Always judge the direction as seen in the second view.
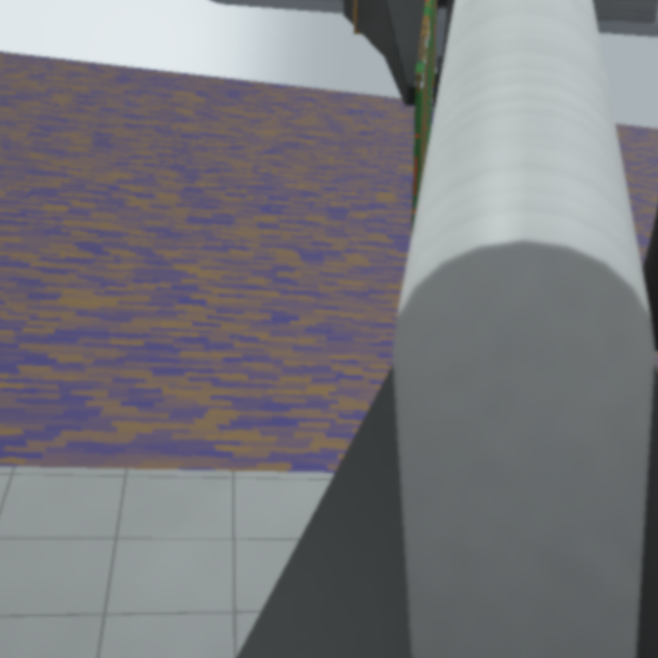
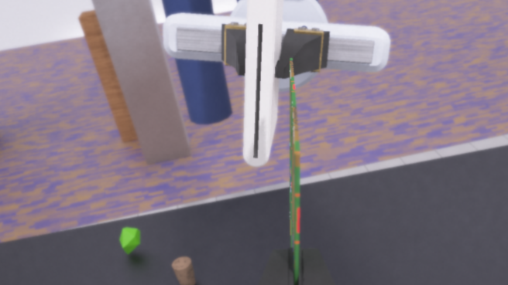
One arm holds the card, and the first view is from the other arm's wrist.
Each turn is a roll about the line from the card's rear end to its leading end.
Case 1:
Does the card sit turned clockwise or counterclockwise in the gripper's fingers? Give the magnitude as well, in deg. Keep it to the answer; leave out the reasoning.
1.4° clockwise
